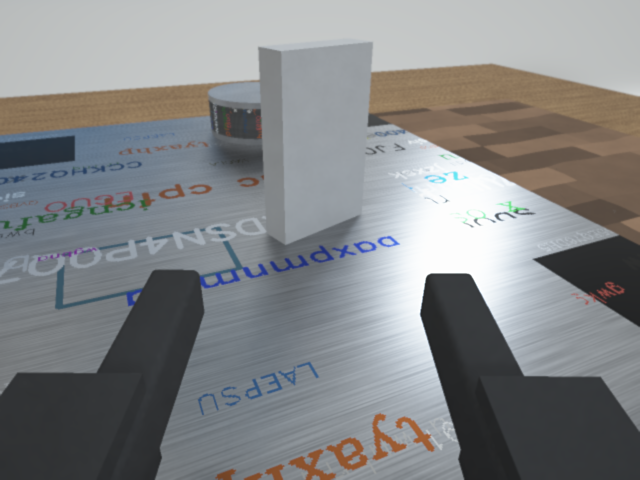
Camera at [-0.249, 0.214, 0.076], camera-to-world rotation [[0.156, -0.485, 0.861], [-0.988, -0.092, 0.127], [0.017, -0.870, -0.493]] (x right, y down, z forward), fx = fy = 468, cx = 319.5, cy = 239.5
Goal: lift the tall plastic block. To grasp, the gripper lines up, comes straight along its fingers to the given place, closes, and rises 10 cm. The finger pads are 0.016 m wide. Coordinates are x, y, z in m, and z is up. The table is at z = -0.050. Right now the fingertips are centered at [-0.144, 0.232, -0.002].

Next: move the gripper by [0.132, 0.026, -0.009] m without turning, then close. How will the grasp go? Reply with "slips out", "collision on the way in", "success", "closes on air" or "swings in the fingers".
success

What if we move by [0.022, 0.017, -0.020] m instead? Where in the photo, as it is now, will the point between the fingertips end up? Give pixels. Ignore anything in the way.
[275, 298]

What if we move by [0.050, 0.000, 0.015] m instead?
[336, 177]
